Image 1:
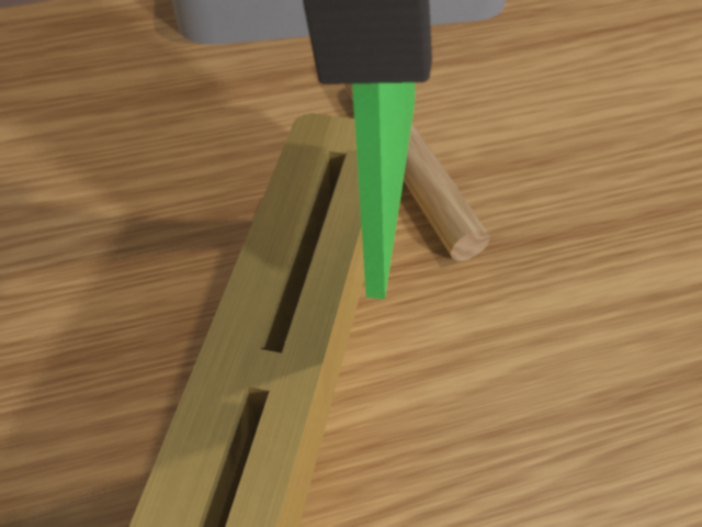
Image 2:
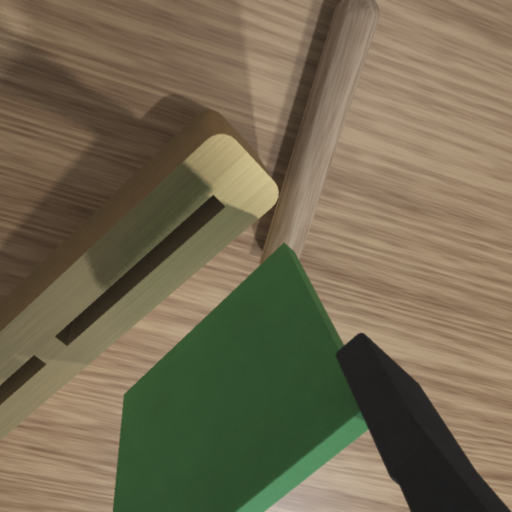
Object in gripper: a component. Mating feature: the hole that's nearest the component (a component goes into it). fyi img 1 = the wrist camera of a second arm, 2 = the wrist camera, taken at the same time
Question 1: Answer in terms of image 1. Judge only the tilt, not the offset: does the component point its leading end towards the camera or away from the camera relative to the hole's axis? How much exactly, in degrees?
towards, 1 degree
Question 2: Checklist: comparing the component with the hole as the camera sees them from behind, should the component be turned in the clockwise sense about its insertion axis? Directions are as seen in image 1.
Yes
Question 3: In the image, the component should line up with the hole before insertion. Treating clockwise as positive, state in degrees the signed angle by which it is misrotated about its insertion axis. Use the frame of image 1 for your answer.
-4°
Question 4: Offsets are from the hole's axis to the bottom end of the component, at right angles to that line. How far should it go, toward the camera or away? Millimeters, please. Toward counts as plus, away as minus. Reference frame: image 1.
+3.2 mm
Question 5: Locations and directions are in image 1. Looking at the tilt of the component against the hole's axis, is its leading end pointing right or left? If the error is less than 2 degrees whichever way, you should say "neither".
right
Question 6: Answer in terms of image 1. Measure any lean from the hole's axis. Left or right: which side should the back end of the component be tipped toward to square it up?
Right
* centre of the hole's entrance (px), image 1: [307, 240]
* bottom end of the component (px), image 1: [393, 189]
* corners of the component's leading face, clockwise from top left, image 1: [399, 103], [414, 104], [384, 299], [365, 298]
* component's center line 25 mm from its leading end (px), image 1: [392, 108]
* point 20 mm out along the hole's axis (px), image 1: [304, 186]
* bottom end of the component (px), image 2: [205, 326]
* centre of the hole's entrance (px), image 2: [136, 274]
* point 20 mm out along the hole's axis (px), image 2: [135, 308]
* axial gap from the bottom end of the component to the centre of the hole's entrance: 15.5 mm
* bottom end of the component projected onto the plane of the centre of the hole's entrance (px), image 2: [200, 299]
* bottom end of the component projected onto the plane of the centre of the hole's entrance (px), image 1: [390, 231]
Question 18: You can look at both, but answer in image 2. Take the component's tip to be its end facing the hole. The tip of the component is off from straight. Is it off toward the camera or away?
away
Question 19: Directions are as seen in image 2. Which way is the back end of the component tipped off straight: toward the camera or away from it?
The back end is tipped toward the camera.
